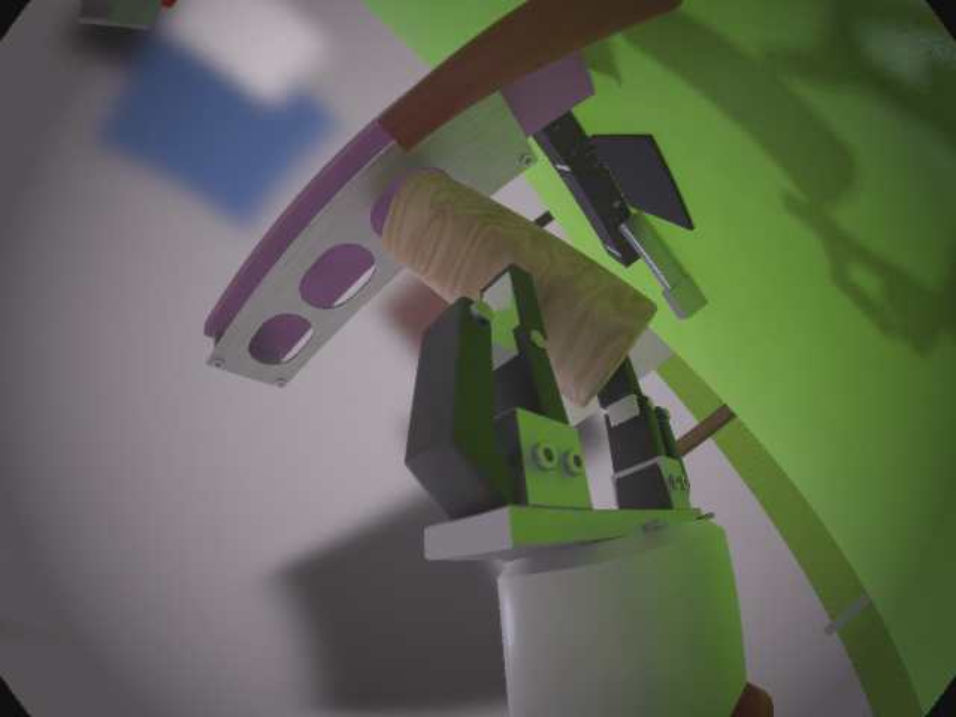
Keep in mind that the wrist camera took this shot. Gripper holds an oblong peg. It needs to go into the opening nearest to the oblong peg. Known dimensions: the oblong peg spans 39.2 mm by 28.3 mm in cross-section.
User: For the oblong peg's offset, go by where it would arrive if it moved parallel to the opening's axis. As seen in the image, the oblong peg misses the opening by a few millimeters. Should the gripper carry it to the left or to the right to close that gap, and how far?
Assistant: To the right, 2 mm
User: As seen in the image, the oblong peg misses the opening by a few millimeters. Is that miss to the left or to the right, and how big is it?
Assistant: To the left, 2 mm
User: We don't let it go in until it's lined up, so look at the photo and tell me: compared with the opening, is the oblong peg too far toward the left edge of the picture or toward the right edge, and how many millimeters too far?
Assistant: Toward the left edge, 2 mm
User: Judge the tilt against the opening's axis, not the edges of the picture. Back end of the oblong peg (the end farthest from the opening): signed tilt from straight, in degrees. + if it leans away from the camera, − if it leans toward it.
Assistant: 10°
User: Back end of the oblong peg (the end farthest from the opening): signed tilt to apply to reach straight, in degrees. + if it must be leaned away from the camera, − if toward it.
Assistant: -10°
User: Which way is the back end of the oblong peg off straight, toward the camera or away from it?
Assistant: Away from the camera, by 10°.
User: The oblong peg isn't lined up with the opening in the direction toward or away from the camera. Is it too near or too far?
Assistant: Too near
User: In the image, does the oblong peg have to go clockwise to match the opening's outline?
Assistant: Yes.
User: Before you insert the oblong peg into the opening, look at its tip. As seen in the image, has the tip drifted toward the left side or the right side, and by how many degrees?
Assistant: The left side, 19 degrees
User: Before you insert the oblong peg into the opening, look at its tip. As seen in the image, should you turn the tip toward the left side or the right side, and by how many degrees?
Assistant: The right side, 19 degrees
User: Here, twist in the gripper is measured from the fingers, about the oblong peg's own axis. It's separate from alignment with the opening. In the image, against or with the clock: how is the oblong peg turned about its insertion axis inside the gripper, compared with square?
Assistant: against the clock
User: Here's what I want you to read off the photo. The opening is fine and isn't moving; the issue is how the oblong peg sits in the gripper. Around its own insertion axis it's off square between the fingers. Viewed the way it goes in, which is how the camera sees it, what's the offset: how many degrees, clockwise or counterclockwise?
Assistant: 16 degrees counterclockwise
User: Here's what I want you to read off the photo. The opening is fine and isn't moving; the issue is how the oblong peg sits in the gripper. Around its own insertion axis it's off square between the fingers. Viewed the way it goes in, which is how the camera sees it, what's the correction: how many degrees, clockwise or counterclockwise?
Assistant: 16 degrees clockwise
